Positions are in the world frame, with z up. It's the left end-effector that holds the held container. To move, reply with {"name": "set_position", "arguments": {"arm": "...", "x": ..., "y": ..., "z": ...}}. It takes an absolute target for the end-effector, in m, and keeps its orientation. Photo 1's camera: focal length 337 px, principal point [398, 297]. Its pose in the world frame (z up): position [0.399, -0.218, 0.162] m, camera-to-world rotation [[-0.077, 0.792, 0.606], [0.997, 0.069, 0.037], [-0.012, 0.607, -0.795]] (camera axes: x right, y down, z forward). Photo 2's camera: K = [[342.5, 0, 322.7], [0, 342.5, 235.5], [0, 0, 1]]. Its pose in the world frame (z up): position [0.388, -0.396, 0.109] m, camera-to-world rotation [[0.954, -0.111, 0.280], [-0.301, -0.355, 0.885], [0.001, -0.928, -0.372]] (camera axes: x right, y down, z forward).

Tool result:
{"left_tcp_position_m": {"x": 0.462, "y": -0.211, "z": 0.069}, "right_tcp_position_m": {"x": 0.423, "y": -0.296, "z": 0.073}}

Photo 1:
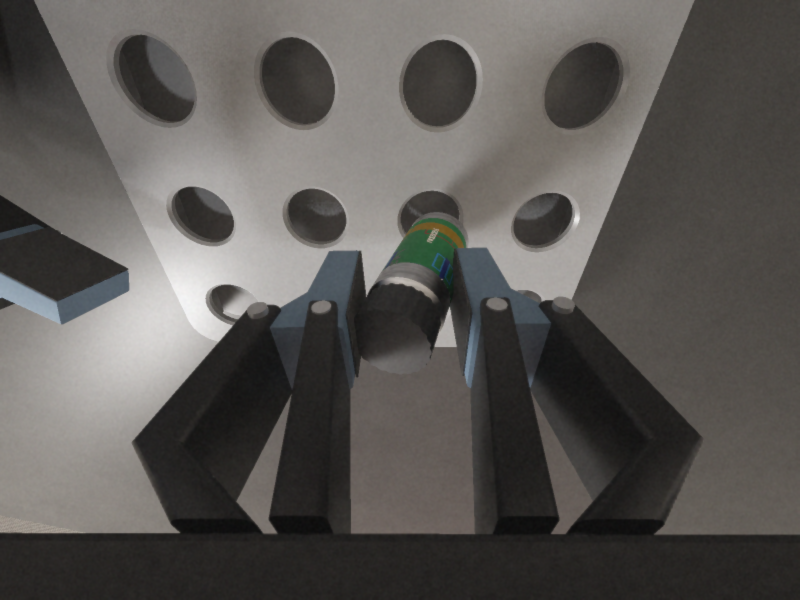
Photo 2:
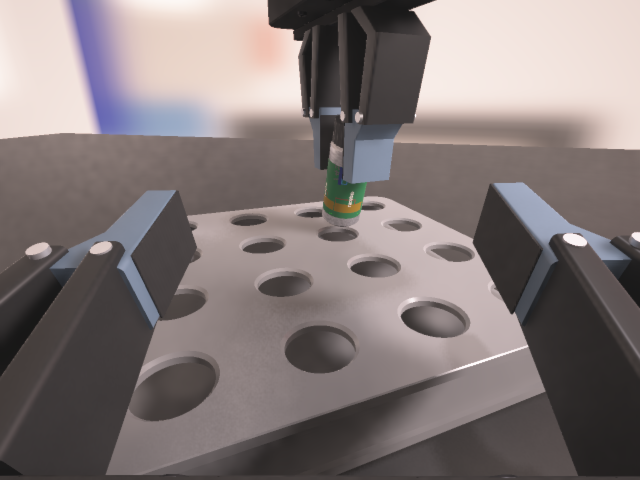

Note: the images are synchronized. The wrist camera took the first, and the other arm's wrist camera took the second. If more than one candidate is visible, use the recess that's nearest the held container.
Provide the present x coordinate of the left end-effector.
0.462
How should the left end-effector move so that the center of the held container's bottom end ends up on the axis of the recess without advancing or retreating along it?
{"name": "set_position", "arguments": {"arm": "left", "x": 0.459, "y": -0.214, "z": 0.069}}
